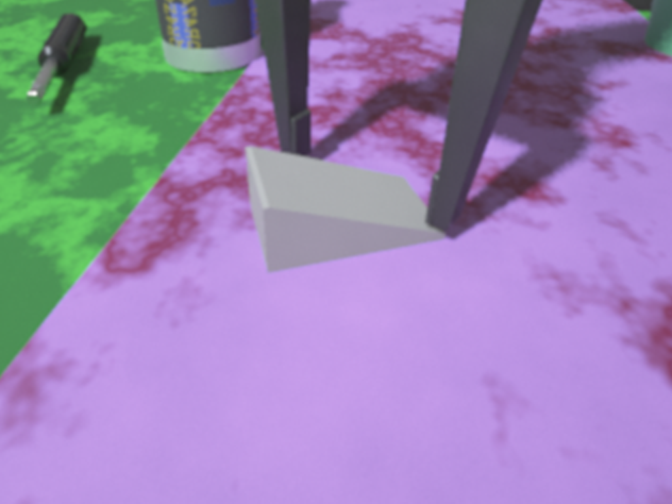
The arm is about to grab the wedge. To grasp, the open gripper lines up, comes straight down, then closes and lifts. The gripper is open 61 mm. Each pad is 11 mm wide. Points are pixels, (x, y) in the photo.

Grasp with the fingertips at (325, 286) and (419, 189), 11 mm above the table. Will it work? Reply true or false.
false
